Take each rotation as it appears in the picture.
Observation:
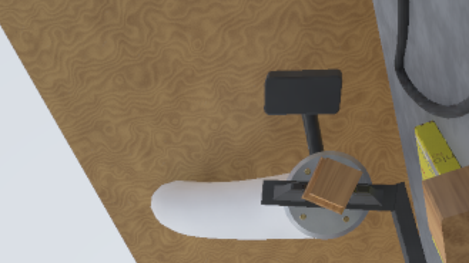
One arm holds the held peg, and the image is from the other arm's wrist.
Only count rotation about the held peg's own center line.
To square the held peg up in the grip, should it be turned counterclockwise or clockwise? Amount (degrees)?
20 degrees counterclockwise
